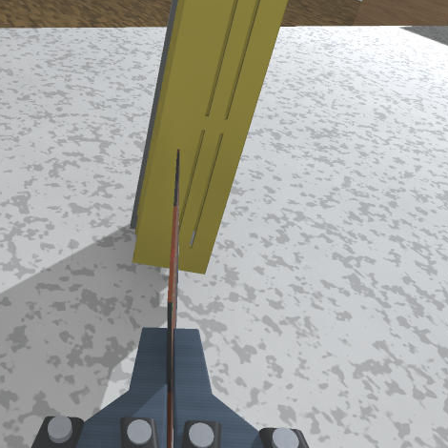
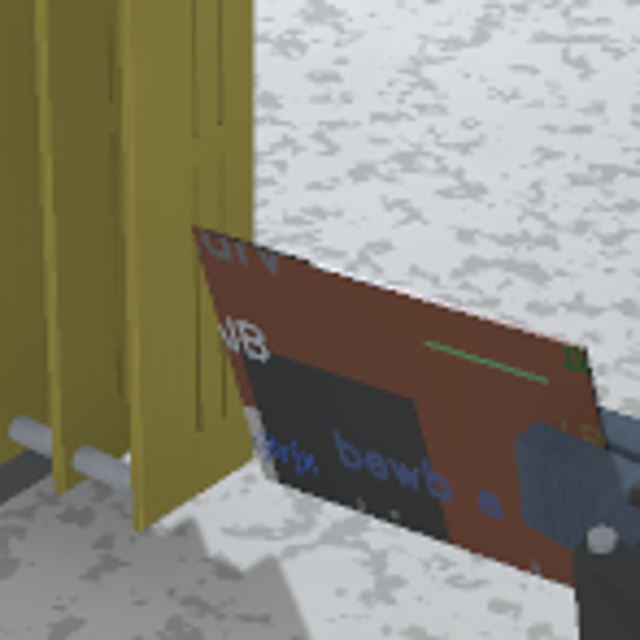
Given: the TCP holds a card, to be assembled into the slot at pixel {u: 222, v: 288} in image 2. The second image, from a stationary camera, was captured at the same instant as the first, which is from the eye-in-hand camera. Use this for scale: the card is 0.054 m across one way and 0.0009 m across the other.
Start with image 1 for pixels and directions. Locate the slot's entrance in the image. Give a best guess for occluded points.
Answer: (205, 194)
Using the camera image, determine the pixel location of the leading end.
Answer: (177, 216)
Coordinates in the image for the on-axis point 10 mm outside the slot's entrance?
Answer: (206, 209)
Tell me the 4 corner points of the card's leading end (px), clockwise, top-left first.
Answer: (177, 152), (179, 152), (178, 274), (175, 274)
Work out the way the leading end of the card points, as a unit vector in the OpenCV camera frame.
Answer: [0.12, -0.37, 0.92]
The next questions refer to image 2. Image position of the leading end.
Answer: (229, 354)
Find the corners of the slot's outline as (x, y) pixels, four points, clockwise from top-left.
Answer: (218, 159), (223, 156), (226, 412), (221, 415)
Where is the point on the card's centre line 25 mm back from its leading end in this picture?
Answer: (335, 389)
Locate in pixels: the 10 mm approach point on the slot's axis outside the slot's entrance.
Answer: (266, 307)
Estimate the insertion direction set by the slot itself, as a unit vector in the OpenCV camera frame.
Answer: [-0.79, -0.35, 0.50]
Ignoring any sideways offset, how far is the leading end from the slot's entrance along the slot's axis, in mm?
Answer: 9.8 mm
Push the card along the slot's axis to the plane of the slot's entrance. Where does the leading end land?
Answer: (186, 335)
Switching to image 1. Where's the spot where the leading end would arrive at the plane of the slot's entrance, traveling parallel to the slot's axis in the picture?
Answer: (177, 201)
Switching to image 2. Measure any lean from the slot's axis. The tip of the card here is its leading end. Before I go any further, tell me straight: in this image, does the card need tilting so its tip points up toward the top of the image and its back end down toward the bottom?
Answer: Yes
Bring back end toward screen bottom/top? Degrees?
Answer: Toward screen bottom, 4°
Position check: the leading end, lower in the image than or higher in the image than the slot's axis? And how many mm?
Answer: Lower, 10.1 mm
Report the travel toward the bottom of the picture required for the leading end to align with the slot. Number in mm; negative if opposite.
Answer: -10.1
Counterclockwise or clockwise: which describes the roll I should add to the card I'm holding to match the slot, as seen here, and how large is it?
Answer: Clockwise, 11°.
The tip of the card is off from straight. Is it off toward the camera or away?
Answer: away
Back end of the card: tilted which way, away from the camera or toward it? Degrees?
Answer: Toward the camera, 8°
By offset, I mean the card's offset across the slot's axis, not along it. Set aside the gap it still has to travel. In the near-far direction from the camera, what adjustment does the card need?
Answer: Move it farther from the camera.
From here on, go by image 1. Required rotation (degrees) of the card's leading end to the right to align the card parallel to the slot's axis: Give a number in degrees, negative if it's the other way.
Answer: -1
